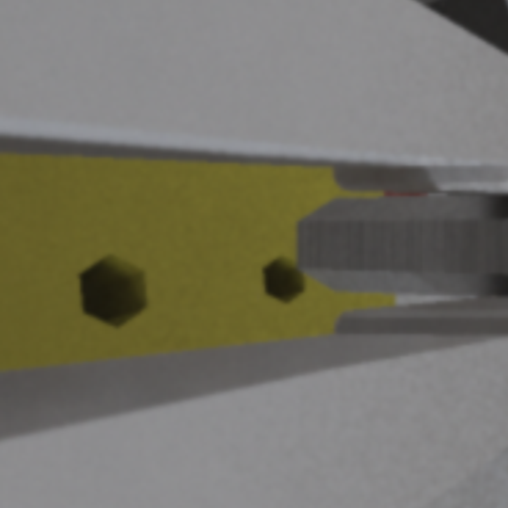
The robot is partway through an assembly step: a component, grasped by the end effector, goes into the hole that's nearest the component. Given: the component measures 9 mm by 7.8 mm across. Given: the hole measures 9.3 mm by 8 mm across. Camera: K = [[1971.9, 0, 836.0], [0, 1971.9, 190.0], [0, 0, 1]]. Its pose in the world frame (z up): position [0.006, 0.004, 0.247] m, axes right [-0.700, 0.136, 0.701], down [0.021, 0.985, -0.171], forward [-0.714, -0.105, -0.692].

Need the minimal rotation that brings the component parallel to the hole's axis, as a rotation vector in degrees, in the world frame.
[9, 1, -1]
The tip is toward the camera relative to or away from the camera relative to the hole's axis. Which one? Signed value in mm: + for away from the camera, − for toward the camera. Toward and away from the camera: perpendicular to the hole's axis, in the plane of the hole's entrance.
-3.4
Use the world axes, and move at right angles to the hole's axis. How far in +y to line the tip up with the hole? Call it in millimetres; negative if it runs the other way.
-3.7
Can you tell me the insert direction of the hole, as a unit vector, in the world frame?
[-0.08, 0.00, -1.00]
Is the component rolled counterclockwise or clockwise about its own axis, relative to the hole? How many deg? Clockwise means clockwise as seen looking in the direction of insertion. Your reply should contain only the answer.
clockwise, 2.0°
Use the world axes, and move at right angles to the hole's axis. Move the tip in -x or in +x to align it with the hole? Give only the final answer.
-x
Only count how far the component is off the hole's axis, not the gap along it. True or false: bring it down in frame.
False
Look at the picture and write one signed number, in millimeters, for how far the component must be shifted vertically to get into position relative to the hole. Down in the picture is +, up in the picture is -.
-2.9 mm
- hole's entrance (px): (113, 291)
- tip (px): (334, 244)
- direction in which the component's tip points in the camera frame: [-0.67, 0.02, 0.74]
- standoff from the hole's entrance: 63.7 mm
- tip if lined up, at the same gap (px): (354, 206)
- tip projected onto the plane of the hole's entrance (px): (95, 322)
